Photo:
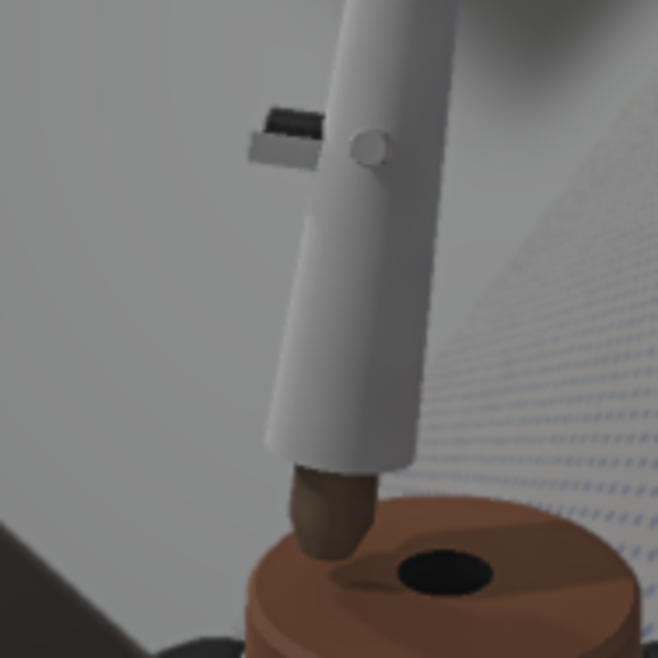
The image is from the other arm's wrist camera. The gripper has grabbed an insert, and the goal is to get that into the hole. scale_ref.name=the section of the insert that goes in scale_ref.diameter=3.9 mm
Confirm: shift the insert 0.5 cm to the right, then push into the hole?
Not yet. Swing the insert's rear end 7 deg to the left and 4 deg nearer to the camera, pivoting on its tip. Then make that move, and push it straight in.
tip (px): (326, 550)
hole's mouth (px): (444, 572)
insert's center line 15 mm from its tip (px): (372, 217)
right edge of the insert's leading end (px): (353, 553)
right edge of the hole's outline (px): (493, 572)
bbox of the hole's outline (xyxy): [396, 549, 493, 597]
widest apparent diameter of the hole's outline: 97 px
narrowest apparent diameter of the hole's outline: 47 px
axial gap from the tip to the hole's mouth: 0.1 cm
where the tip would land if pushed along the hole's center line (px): (326, 578)
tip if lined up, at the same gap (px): (445, 544)
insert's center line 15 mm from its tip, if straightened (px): (331, 218)
